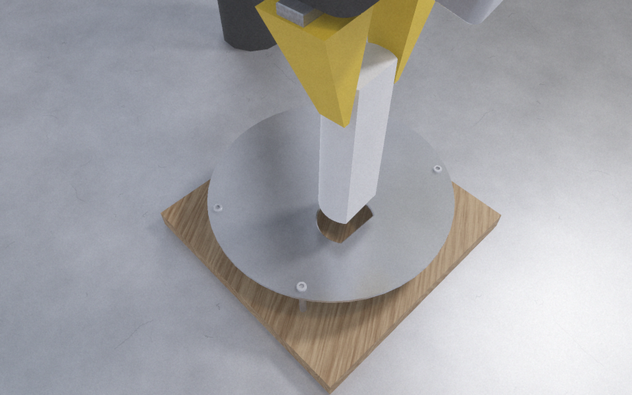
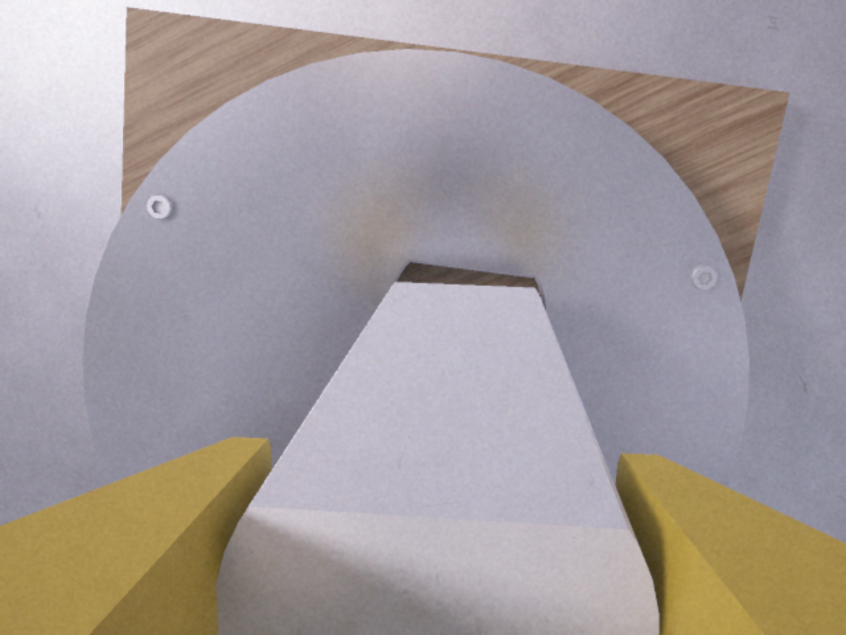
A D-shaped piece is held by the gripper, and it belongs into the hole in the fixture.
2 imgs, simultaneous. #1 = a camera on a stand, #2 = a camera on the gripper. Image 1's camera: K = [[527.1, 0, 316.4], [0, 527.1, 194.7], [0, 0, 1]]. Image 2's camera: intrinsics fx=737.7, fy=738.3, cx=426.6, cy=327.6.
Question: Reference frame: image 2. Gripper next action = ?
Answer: Swing the D-shaped piece's back end 2° right, pivoting on its tip. Twist it 6° clockwise, as seen from its back end. Shift the D-shaped piece 1.2 mm right. Then slide it straight in.
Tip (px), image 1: (347, 200)
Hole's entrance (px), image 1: (345, 218)
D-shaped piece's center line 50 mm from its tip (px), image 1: (352, 150)
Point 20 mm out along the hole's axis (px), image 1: (346, 202)
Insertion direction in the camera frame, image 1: [0.01, 0.61, 0.80]
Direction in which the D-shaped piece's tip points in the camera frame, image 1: [-0.02, 0.63, 0.78]
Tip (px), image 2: (462, 332)
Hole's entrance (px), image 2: (466, 313)
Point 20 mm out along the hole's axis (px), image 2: (467, 332)
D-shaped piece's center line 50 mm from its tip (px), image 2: (455, 400)
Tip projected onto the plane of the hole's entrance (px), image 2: (461, 312)
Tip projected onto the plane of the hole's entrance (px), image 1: (346, 217)
